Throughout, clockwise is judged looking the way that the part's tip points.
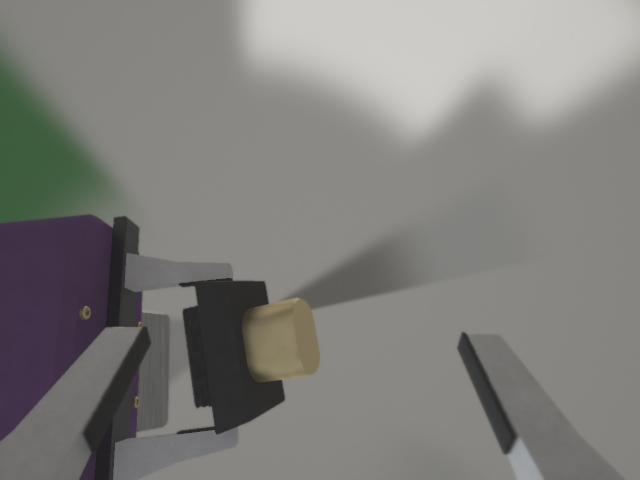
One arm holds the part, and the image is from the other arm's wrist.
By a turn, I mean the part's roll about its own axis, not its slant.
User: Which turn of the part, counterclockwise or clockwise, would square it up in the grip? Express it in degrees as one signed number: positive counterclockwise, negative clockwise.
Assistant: 10
